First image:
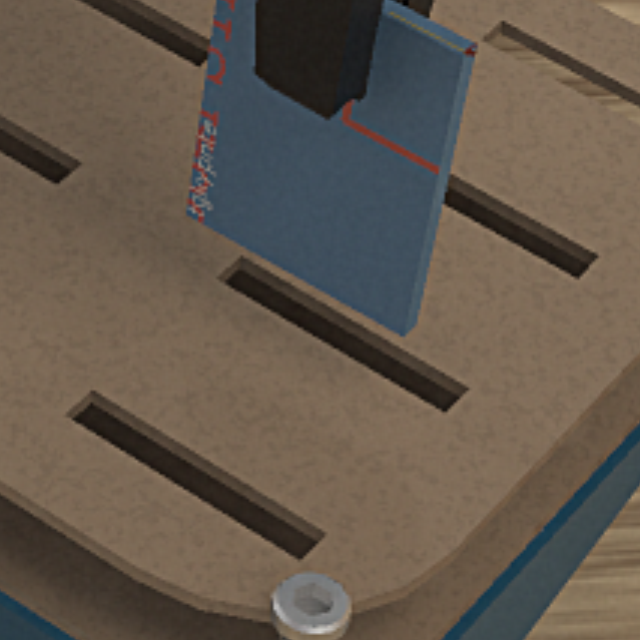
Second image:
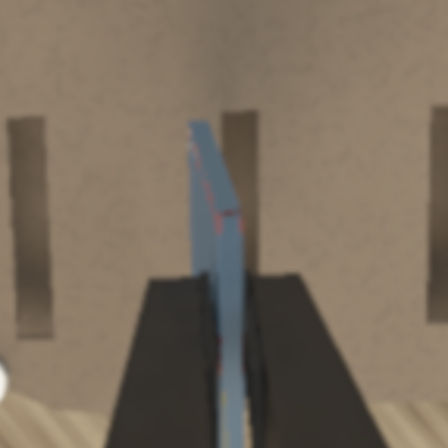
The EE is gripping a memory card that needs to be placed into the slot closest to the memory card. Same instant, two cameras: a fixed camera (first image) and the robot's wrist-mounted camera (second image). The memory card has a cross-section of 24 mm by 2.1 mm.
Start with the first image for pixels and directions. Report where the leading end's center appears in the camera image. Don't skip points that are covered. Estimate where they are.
[299, 271]

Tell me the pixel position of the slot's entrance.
[341, 332]

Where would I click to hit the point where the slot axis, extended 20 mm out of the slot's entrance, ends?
[370, 175]

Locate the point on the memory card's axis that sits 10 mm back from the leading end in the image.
[314, 187]

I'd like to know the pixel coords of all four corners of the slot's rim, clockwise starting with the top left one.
[215, 278], [241, 255], [469, 388], [445, 413]

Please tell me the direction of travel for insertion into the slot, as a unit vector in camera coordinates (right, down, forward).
[-0.09, 0.67, 0.74]

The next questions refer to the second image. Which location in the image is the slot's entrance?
[240, 223]

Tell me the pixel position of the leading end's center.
[199, 230]

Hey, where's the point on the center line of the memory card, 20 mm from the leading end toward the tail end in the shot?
[218, 296]

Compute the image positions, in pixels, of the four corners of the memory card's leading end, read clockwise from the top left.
[187, 120], [207, 119], [211, 336], [192, 337]

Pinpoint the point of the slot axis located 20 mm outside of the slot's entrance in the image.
[254, 287]

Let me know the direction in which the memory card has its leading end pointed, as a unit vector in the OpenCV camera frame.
[-0.14, -0.25, 0.96]

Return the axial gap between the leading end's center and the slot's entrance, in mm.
9.9 mm

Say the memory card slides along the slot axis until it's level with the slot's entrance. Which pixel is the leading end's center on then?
[195, 200]

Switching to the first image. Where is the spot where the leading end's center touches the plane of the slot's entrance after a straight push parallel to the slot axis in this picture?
[286, 347]

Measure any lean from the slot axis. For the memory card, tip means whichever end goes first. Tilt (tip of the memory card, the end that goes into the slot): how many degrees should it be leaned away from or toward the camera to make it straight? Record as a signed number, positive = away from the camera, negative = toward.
3°

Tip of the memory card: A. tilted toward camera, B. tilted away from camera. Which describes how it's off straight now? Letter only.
A

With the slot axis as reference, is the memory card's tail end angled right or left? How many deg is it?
0 degrees

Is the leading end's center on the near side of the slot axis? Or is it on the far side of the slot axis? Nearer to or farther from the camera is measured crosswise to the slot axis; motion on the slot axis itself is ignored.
Near side

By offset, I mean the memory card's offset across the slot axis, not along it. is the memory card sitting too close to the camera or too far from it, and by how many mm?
too close to the camera, 3.1 mm

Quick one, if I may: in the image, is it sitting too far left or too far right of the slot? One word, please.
left
